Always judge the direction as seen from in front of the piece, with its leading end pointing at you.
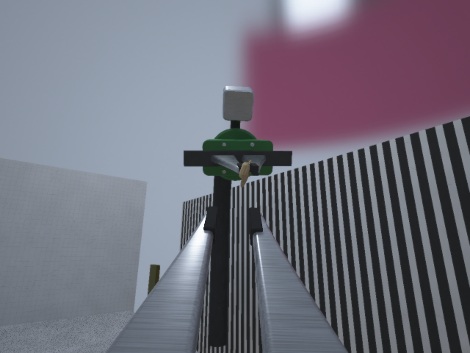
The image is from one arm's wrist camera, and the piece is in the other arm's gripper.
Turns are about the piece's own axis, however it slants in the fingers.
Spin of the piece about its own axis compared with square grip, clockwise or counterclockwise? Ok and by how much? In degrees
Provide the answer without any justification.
20° clockwise
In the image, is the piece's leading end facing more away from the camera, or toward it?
toward
